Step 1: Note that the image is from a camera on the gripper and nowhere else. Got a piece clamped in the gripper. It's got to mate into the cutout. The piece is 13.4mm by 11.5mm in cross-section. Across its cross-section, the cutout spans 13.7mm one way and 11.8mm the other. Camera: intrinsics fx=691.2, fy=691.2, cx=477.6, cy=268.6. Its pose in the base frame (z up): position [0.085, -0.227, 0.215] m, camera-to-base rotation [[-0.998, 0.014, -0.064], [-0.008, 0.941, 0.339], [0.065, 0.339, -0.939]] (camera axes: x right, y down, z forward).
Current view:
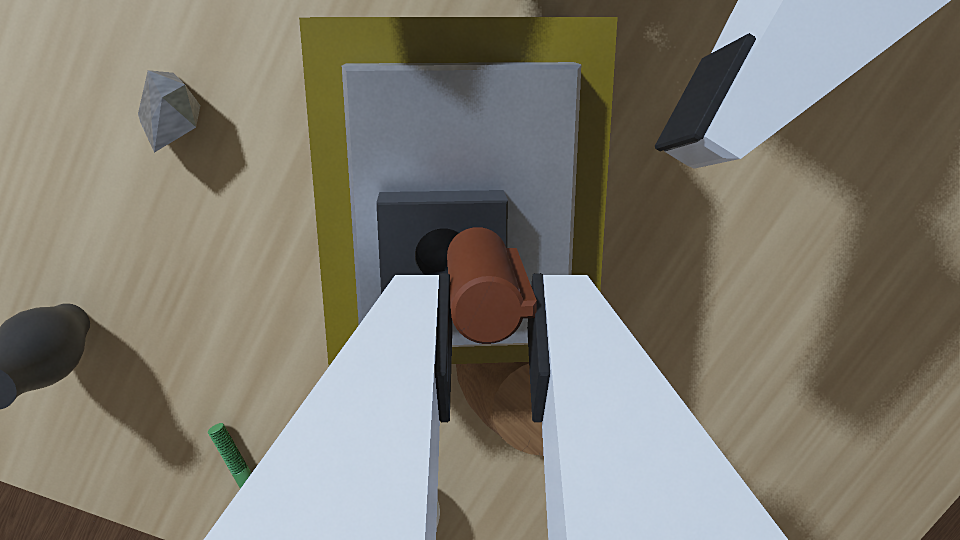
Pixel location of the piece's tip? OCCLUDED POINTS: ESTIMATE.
[476, 255]

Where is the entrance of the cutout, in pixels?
[443, 255]

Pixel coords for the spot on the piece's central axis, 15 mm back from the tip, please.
[482, 282]

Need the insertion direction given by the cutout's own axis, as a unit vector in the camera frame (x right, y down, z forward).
[-0.07, -0.34, 0.94]

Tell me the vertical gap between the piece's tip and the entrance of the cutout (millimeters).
14

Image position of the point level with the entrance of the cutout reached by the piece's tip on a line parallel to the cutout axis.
[472, 234]

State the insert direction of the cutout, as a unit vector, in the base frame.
[0.00, 0.00, -1.00]

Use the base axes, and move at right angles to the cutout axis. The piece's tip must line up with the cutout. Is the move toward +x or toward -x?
+x

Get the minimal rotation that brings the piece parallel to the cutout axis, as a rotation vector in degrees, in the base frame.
[0, 0, 0]

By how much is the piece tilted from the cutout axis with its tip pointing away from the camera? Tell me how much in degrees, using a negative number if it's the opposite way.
0

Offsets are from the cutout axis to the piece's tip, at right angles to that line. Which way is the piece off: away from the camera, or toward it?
toward

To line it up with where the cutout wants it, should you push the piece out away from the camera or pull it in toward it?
Push out

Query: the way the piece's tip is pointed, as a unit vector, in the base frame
[0.00, 0.00, -1.00]
